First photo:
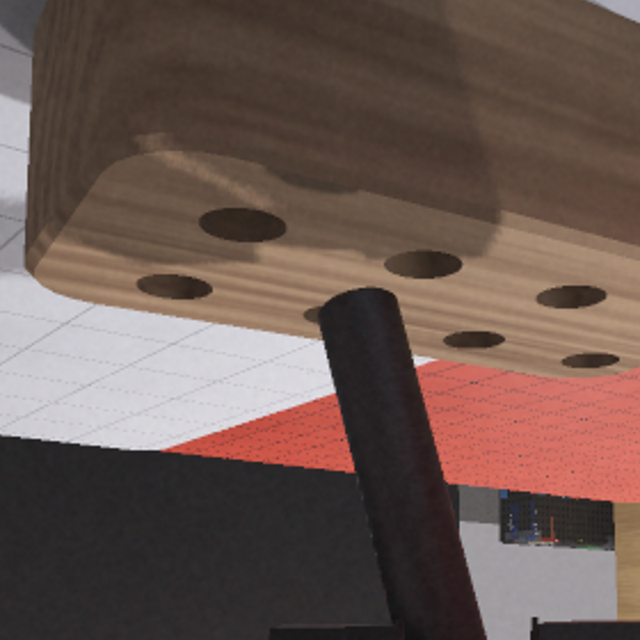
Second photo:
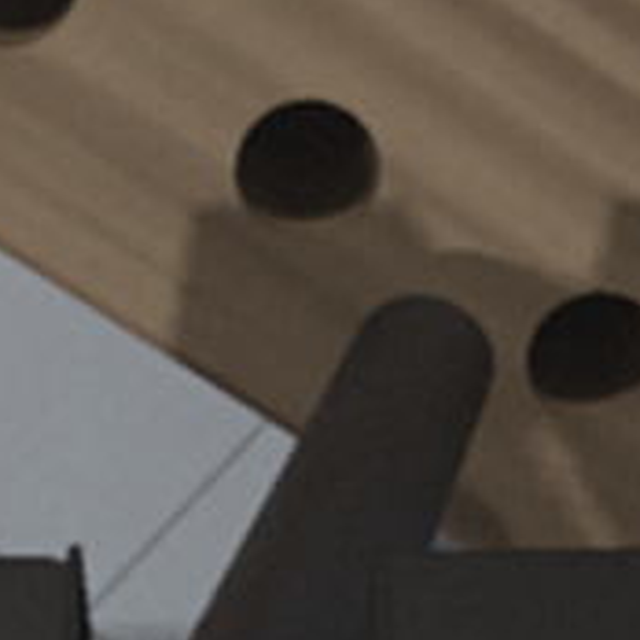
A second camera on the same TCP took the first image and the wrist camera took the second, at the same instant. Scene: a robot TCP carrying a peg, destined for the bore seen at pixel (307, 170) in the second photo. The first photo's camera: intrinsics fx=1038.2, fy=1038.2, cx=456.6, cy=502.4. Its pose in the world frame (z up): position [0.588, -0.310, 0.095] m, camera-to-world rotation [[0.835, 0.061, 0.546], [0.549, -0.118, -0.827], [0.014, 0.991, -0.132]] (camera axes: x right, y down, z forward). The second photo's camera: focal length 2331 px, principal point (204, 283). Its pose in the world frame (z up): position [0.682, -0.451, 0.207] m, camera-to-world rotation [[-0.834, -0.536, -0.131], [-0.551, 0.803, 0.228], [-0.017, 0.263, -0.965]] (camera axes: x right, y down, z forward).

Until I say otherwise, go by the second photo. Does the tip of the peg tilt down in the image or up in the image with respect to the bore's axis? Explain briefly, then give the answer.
Tip at (424, 359)
30 mm back along its center line: (335, 552)
If it were straight, that would be at (463, 516)
The difference has a component of 43.0 px down in the image
At about 16.51 px/mm, that's 43.0 / 16.51 = 2.6 mm
Its tail end leans asin(2.6 / 30) = 5° that way, so its tip points up in the image
=> Up

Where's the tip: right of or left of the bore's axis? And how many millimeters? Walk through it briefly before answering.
Tip at (424, 359), bore at (307, 170)
Gap along the axis ≈ 9.1 mm
Pushed straight in, it lands at (414, 322)
Its miss has a component of 109.9 px right
Scale that way ≈ 13.91 px/mm
Offset = 109.9 / 13.91 = 7.9 mm
=> 7.9 mm right

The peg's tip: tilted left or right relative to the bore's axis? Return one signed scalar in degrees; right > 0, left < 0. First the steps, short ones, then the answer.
Tip at (424, 359)
30 mm back along its center line: (335, 552)
If it were straight, that would be at (463, 516)
The difference has a component of 125.5 px left
At about 17.64 px/mm, that's 125.5 / 17.64 = 7.1 mm
Its tail end leans asin(7.1 / 30) = 14° that way, so its tip points right
=> 14

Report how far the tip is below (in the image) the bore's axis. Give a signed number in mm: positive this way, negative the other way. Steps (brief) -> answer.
Tip at (424, 359), bore at (307, 170)
Gap along the axis ≈ 9.1 mm
Pushed straight in, it lands at (414, 322)
Its miss has a component of 151.6 px down in the image
Scale that way ≈ 13.46 px/mm
Offset = 151.6 / 13.46 = 11.3 mm
=> 11.3
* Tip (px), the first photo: (356, 304)
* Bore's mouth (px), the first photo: (423, 265)
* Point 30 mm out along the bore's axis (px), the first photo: (425, 486)
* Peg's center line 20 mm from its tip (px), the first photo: (395, 457)
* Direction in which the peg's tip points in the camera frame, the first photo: [-0.25, -0.94, 0.21]
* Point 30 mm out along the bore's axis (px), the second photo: (320, 280)
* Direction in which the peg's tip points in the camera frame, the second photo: [0.25, -0.34, 0.91]
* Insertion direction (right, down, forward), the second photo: [0.02, -0.26, 0.96]
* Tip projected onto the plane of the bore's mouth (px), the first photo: (356, 233)
